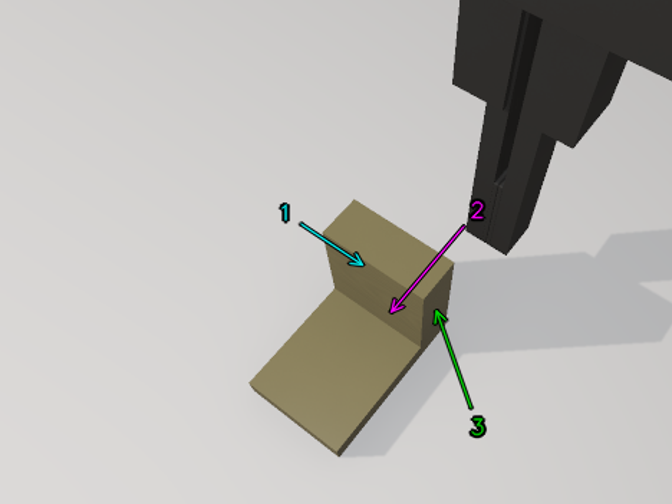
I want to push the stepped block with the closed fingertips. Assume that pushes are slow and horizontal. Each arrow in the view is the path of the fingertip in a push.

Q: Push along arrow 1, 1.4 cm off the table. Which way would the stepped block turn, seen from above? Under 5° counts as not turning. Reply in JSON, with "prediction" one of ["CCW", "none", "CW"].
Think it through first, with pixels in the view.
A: The push goes from [301, 224] to [362, 264].
In the view, it goes mostly right.
The center of mass is at [370, 313]. Projected to the push's height, it's at [371, 318].
The push's line passes above the center of mass.
Pushing right, above the center of mass, turns it clockwise.
Answer: {"prediction": "CW"}
